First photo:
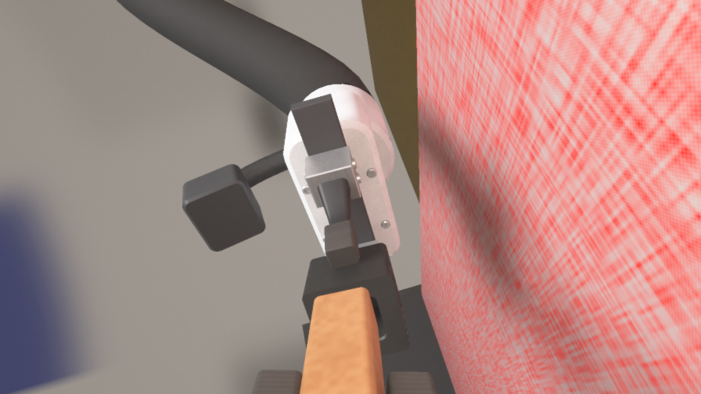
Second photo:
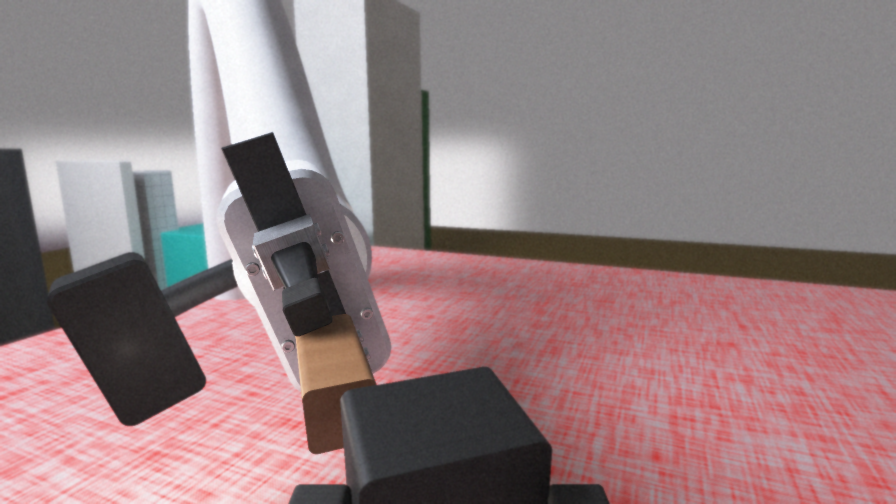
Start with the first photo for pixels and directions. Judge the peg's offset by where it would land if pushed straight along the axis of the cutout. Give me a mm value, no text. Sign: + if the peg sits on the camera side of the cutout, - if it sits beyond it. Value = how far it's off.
14.1

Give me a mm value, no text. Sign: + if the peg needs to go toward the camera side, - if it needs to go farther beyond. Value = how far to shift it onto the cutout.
-14.1

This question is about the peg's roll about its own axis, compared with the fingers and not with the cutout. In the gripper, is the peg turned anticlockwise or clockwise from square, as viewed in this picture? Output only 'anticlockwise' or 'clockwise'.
anticlockwise

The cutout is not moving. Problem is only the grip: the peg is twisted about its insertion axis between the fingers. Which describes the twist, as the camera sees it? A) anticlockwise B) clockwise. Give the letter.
A

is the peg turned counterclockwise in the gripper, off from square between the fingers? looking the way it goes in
yes

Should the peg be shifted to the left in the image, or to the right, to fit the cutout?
It should be shifted to the right.

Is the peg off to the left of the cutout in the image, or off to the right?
It's off to the left.
